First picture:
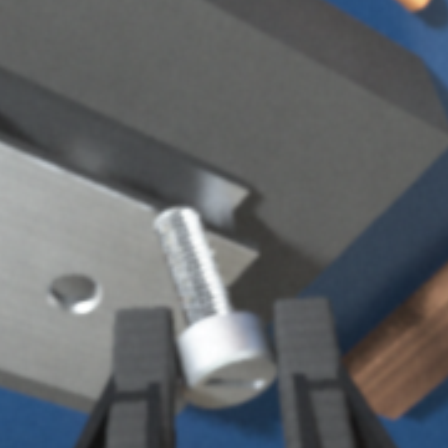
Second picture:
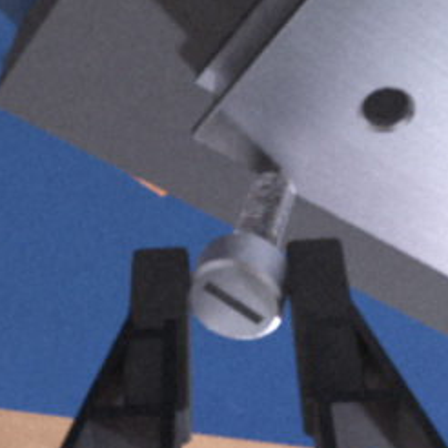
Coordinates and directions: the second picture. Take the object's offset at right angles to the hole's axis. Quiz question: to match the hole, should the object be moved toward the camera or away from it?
Toward it

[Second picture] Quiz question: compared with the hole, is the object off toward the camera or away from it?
Away from it

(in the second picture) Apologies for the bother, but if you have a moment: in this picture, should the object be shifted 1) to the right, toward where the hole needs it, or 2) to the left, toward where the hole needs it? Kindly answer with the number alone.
1

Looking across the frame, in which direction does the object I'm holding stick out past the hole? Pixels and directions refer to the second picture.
To the left.

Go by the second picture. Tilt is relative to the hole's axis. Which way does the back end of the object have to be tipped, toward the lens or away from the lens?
Away from the lens

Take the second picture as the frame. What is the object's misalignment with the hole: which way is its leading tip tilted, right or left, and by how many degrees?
Right, 10.9 degrees

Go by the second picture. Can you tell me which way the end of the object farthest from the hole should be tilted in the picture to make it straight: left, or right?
Right

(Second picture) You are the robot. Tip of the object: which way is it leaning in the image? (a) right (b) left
a
